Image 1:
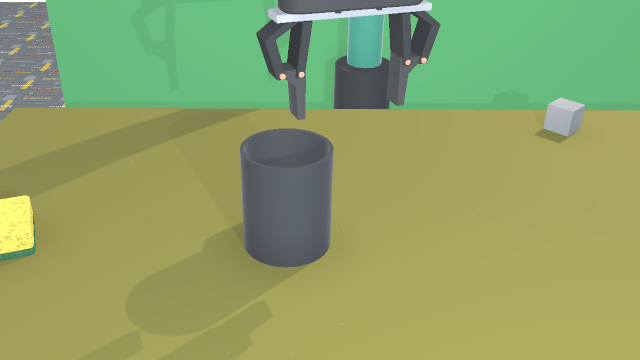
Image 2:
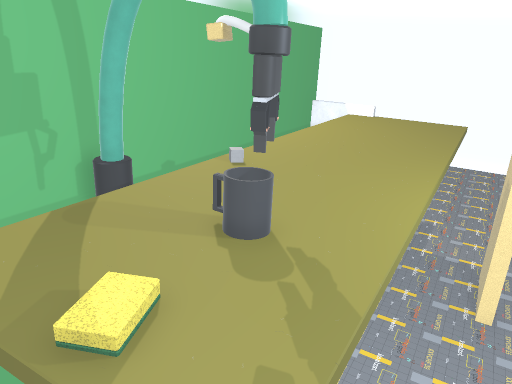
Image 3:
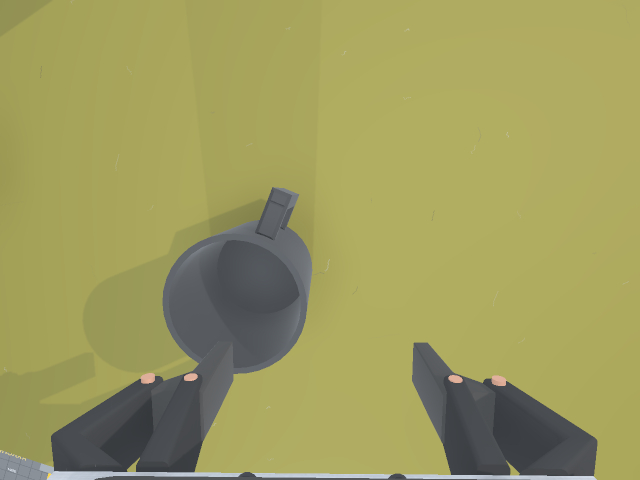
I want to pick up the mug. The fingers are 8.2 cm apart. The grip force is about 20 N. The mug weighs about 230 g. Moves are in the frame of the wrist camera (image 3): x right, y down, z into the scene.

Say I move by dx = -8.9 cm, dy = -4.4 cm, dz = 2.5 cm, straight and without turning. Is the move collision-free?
Yes.

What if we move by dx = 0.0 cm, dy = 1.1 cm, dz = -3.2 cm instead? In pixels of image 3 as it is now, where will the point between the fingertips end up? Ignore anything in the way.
[323, 421]

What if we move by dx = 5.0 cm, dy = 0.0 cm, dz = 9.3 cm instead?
[391, 318]

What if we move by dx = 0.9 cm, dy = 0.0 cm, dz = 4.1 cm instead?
[338, 337]

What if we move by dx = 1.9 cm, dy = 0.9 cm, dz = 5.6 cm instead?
[353, 346]

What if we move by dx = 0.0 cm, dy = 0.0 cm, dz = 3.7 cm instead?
[322, 339]

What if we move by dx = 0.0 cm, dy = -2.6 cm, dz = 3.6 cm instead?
[322, 292]

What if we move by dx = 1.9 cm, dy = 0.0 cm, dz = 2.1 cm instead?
[360, 348]
